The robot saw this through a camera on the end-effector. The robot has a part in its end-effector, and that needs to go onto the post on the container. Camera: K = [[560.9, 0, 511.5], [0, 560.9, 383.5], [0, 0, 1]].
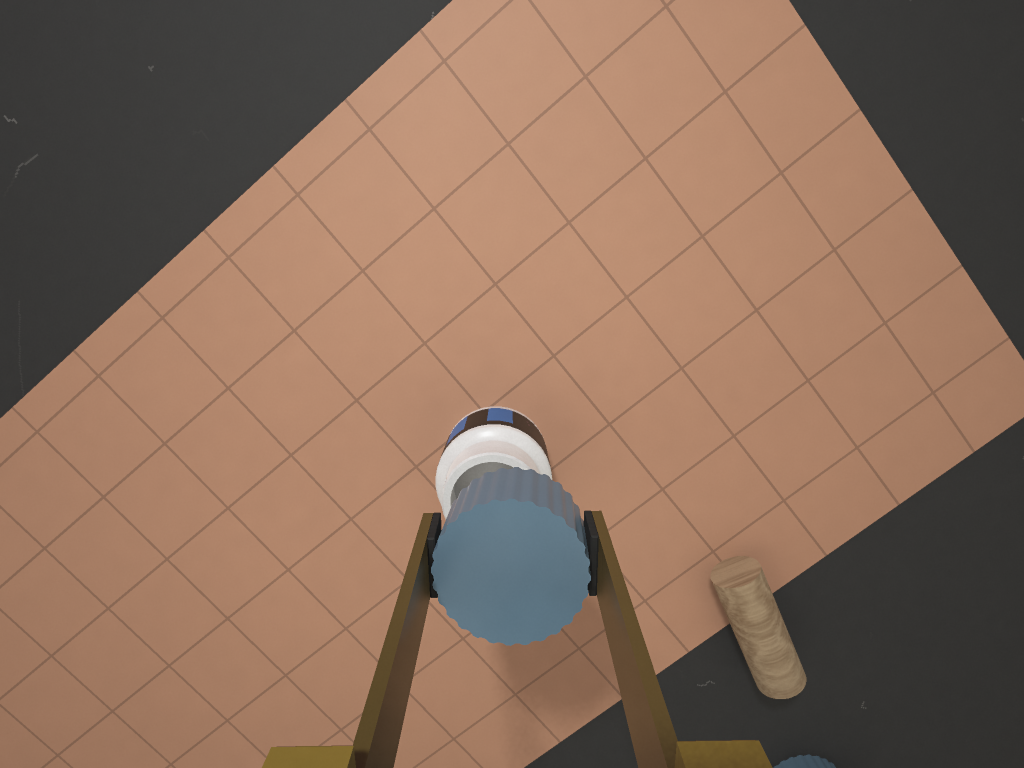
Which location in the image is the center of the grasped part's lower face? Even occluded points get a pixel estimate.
(515, 532)

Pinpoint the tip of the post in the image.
(492, 502)

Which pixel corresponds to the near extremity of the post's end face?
(493, 455)

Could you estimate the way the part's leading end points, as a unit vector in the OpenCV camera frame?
[0.06, -0.19, 0.98]

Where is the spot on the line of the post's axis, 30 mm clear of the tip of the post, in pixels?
(489, 538)

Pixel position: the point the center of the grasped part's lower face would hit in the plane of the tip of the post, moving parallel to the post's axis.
(514, 494)

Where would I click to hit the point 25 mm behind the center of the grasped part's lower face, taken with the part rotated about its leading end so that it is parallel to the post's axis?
(515, 572)

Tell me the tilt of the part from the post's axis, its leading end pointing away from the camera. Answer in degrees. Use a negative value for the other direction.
0

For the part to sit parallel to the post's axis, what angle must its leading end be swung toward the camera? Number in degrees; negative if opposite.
0

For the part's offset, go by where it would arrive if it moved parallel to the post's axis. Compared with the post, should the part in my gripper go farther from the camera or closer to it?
It should go farther from the camera.

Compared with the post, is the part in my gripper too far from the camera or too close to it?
It's too close to the camera.

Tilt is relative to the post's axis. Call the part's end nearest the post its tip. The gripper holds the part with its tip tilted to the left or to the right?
The tip is tilted to the right.
